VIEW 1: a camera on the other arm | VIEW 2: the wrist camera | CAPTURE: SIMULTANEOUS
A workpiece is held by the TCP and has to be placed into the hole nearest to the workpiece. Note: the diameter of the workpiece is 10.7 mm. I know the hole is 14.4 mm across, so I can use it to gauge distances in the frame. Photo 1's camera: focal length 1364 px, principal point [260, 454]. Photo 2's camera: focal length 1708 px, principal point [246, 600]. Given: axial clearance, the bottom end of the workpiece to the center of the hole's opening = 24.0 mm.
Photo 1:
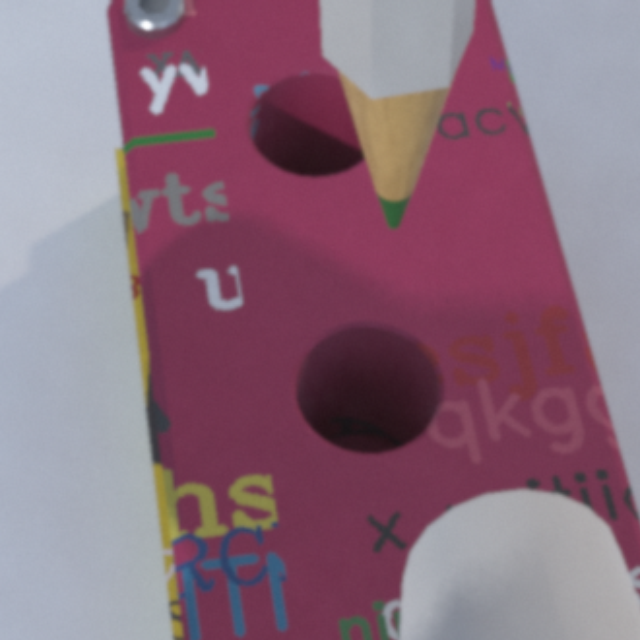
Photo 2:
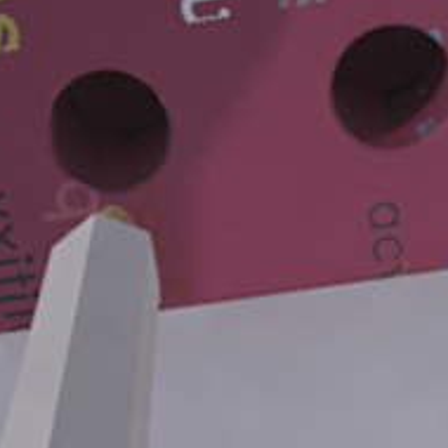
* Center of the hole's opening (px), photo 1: [367, 386]
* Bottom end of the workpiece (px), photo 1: [393, 224]
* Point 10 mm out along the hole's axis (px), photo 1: [374, 335]
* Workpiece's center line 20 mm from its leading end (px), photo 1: [397, 53]
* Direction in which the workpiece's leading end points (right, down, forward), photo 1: [0.07, 0.46, 0.89]
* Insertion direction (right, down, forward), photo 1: [0.00, 0.44, 0.90]
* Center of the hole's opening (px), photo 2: [108, 132]
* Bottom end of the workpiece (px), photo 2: [116, 207]
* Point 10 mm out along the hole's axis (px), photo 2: [102, 159]
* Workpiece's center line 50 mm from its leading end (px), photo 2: [88, 378]
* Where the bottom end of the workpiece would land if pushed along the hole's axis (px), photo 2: [129, 137]
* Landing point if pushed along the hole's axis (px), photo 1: [373, 365]
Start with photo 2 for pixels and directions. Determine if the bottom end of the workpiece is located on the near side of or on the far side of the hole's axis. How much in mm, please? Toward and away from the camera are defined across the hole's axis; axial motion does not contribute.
0 mm
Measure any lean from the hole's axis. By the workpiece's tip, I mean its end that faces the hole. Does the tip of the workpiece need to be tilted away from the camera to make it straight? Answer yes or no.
no
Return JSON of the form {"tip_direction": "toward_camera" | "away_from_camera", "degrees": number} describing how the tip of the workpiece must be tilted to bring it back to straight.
{"tip_direction": "toward_camera", "degrees": 4}
